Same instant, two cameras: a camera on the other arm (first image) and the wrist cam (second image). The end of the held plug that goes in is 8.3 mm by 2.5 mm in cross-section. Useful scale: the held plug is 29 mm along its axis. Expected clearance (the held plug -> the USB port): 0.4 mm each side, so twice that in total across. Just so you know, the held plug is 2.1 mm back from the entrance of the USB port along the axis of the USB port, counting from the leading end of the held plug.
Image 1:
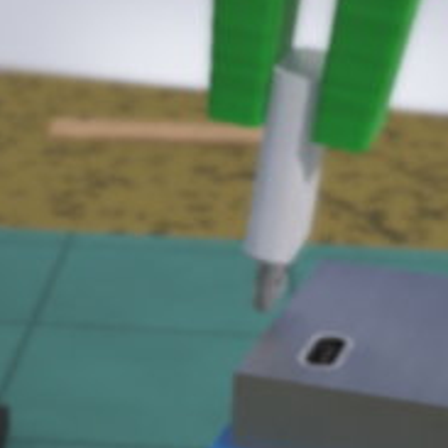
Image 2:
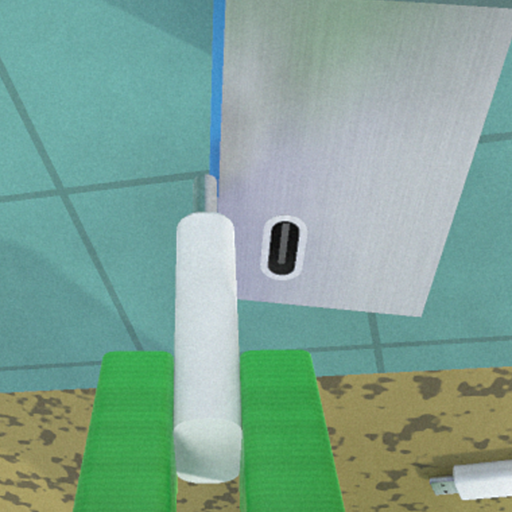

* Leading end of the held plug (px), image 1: (268, 297)
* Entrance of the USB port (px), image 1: (325, 351)
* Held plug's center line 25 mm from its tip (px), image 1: (302, 96)
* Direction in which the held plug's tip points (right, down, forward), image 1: [-0.13, 0.90, 0.41]
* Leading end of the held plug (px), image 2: (205, 199)
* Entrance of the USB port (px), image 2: (283, 248)
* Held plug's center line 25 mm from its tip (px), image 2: (207, 410)
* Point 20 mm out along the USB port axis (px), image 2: (274, 393)
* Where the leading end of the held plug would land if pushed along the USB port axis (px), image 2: (207, 187)
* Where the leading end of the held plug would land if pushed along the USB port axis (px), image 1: (267, 314)

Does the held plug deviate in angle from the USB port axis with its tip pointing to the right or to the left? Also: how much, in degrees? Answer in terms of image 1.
Left, 6°

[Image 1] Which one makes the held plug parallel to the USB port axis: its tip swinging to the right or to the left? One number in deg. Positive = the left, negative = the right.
-6

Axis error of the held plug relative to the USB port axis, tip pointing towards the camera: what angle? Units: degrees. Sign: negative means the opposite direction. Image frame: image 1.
-7

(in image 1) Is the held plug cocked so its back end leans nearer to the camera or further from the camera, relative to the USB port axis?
Nearer

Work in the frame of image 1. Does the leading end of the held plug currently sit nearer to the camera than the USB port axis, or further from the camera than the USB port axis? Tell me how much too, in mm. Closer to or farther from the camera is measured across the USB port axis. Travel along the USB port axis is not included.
Further, 10.3 mm
